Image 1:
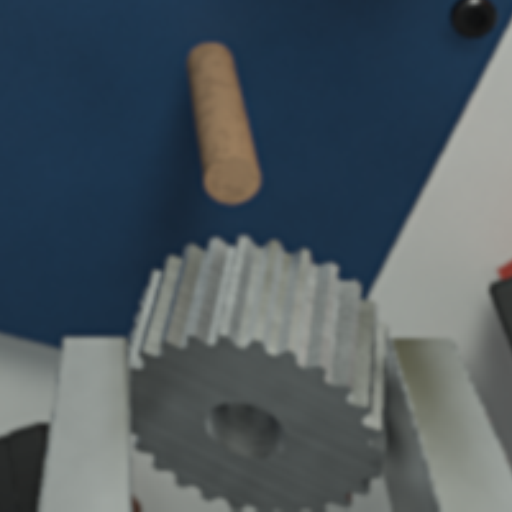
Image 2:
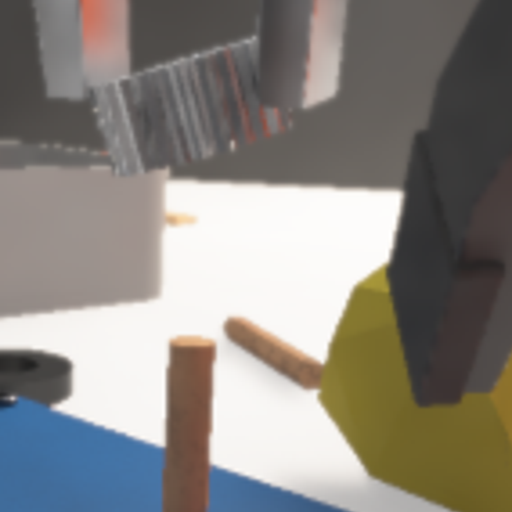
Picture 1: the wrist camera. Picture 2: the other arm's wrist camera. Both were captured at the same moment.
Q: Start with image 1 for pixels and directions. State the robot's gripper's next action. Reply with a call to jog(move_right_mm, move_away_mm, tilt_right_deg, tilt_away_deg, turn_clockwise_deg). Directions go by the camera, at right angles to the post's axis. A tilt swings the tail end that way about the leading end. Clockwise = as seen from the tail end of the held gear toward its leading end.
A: jog(-0.1, 0.6, 17, -5, 0)
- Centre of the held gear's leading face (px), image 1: (263,328)
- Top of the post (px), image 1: (232,180)
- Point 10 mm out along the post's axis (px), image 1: (244,240)
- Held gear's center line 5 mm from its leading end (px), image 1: (254,377)
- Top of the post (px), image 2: (192,341)
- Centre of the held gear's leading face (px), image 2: (202,149)
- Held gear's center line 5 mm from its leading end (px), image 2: (190,105)
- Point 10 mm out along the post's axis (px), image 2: (195,258)
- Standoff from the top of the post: 23 mm
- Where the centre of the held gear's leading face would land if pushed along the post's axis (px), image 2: (193,340)
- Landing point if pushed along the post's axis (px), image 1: (232,175)
